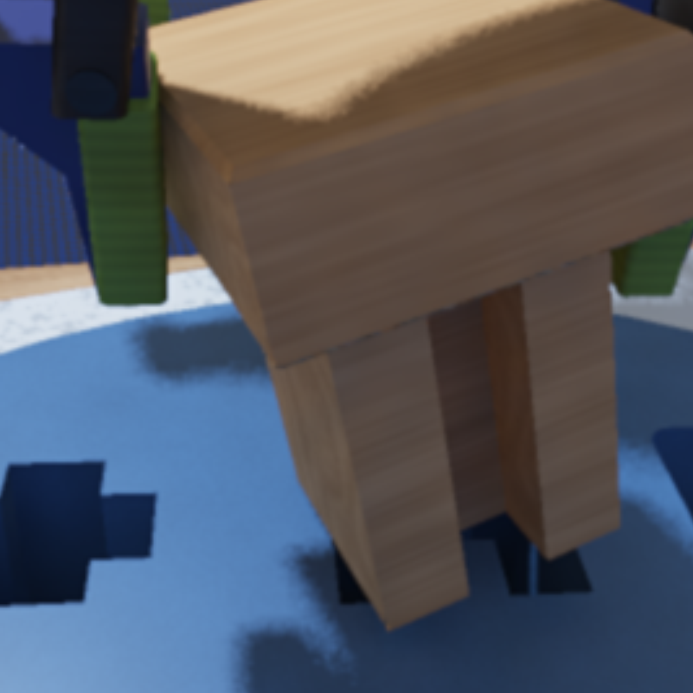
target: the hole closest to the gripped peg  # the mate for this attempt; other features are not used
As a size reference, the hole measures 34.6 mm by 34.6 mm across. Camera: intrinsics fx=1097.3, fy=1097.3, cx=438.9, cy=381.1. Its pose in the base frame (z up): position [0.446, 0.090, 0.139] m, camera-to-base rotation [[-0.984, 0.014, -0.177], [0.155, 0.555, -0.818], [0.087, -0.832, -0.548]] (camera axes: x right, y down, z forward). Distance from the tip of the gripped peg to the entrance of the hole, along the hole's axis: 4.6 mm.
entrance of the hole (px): (448, 513)
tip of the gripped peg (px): (450, 502)
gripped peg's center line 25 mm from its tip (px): (428, 358)
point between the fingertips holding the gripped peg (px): (394, 271)
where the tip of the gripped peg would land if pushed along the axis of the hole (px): (447, 527)

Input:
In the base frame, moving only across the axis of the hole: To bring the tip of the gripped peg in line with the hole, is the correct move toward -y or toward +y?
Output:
-y

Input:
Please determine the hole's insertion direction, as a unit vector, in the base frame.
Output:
[0.00, 0.00, -1.00]

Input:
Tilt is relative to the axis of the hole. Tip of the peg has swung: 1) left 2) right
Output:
2

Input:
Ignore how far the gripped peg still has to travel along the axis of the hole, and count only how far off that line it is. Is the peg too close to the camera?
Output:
Yes.

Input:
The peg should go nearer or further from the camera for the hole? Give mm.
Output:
Further, 3.1 mm.

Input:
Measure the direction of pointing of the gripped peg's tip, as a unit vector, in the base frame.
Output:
[-0.21, 0.00, -0.98]

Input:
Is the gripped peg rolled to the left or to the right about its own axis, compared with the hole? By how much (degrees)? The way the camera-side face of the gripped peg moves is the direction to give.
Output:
17° right

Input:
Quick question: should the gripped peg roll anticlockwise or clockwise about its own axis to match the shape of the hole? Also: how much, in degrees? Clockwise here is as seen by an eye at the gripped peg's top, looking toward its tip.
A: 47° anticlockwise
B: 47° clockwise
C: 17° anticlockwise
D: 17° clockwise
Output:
D

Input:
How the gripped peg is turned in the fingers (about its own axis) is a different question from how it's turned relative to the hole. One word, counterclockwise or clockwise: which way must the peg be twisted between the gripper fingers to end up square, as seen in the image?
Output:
clockwise

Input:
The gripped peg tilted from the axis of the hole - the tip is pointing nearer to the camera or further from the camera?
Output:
further

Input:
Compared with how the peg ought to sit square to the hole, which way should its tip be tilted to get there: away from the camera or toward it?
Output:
Toward it

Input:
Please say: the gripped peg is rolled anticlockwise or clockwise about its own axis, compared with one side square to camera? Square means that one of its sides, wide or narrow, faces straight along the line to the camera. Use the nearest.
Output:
anticlockwise
